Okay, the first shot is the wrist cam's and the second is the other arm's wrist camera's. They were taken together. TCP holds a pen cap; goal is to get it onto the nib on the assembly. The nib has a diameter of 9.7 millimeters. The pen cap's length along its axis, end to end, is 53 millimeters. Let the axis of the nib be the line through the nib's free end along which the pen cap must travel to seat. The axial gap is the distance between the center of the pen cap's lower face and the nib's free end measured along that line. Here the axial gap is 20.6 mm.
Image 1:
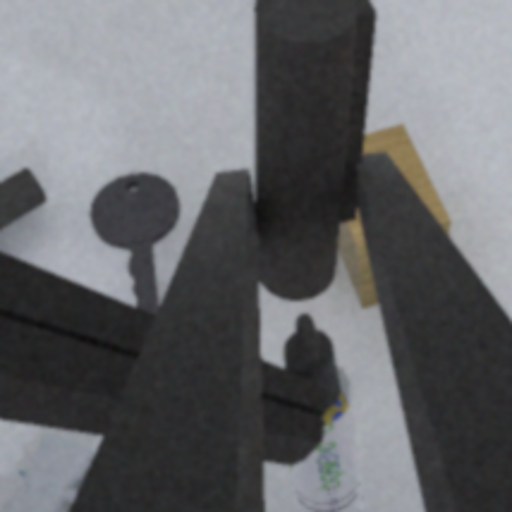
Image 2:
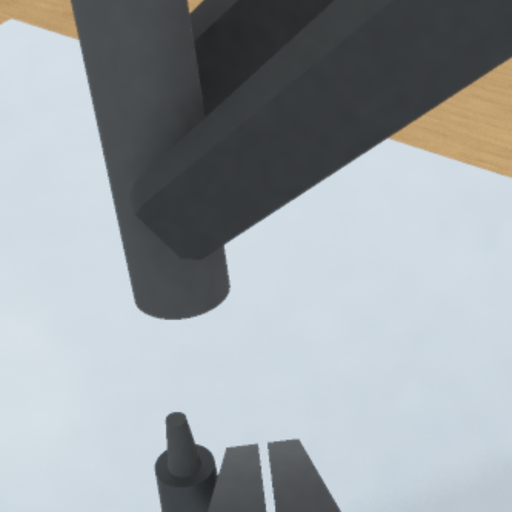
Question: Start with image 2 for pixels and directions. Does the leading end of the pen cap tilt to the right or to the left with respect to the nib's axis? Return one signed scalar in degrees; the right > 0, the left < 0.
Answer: 1
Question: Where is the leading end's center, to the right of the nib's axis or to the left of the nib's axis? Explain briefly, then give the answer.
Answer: Leading end at (182, 294), nib at (175, 419)
Gap along the axis ≈ 20.6 mm
Pushed straight on, it lands at (202, 412)
Its miss has a component of 27.3 px to the right
Scale that way ≈ 7.29 px/mm
Offset = 27.3 / 7.29 = 3.7 mm
Answer: Right
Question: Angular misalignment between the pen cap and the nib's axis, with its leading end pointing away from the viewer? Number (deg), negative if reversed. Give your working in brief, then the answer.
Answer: Leading end at (182, 294)
30 mm back along its center line: (140, 61)
If it were straight, that would be at (145, 72)
The difference has a component of 13.2 px away from the viewer
At about 4.25 px/mm, that's 13.2 / 4.25 = 3.1 mm
Its top leans asin(3.1 / 30) = 6° that way, so its leading end points toward the viewer
Answer: -6
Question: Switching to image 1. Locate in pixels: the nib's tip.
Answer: (304, 320)
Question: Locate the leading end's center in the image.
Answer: (296, 268)
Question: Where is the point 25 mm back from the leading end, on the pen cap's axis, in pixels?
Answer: (300, 160)
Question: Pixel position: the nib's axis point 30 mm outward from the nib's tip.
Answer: (288, 210)
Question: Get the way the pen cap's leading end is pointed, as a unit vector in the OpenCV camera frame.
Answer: [-0.04, 0.68, 0.73]
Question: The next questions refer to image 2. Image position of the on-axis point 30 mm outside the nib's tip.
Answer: (141, 239)
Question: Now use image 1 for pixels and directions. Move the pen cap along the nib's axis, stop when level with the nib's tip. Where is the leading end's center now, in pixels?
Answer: (306, 340)
